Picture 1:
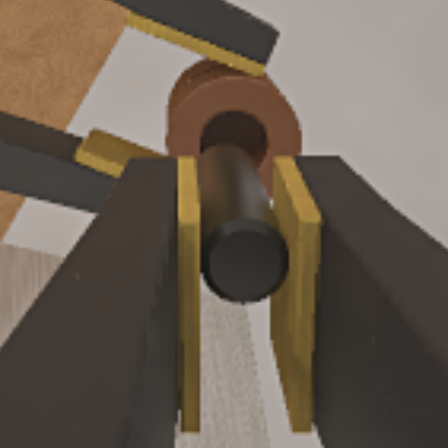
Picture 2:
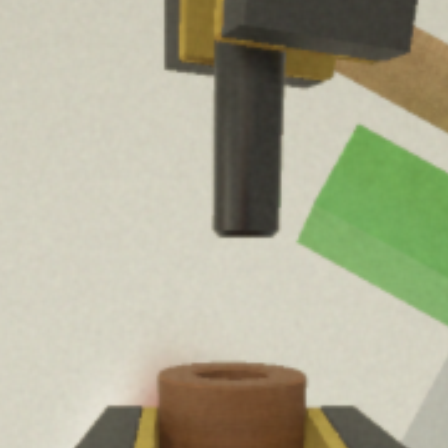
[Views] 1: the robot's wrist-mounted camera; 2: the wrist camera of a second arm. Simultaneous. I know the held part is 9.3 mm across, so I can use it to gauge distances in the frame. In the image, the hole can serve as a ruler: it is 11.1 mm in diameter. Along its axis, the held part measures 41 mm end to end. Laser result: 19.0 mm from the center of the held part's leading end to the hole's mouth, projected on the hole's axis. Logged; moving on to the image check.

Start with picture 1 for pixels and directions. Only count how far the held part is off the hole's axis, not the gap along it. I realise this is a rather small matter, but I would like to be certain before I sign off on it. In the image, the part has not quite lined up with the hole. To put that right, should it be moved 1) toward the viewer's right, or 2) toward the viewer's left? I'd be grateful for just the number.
1
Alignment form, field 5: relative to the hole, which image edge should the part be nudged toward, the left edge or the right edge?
Right edge
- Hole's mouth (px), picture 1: (234, 145)
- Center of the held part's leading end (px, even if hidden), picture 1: (224, 174)
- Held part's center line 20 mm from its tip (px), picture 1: (232, 210)
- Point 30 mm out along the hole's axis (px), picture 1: (247, 189)
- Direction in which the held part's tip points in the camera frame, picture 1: [0.01, -0.27, 0.96]
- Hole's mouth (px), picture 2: (231, 372)
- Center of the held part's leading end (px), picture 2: (245, 238)
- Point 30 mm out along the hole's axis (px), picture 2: (235, 153)
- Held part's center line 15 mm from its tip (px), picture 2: (248, 119)
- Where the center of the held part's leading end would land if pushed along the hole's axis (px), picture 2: (242, 375)
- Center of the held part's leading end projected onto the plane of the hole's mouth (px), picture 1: (218, 148)
